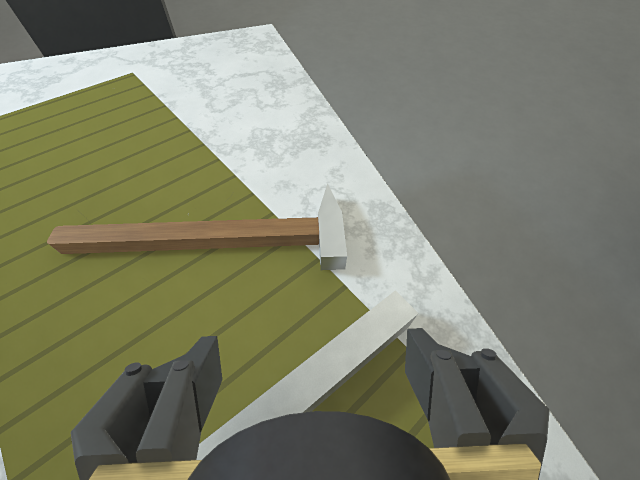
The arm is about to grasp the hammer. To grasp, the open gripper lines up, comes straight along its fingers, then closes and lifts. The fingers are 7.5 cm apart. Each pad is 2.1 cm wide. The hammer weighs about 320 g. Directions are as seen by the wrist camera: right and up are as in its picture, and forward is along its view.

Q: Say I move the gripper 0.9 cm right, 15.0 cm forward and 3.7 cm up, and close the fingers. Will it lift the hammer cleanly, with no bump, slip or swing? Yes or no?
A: Yes

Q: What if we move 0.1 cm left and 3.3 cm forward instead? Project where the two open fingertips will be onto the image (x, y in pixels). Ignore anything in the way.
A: (238, 333) and (385, 327)

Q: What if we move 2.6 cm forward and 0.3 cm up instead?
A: (237, 332) and (391, 326)

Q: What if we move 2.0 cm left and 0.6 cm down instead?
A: (170, 374) and (357, 366)

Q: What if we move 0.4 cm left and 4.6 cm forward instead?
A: (239, 326) and (374, 321)
